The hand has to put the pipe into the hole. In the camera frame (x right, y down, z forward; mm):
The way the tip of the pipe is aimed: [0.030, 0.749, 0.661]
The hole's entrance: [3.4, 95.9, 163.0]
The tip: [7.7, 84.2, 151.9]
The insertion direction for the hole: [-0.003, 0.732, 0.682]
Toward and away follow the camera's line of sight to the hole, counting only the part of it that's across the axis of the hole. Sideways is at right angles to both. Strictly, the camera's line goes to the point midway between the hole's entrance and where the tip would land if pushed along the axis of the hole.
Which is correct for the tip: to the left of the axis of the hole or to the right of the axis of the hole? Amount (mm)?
4.2 mm right
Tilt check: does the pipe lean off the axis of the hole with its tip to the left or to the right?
right
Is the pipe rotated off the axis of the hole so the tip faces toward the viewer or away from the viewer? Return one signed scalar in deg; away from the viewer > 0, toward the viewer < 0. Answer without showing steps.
-1
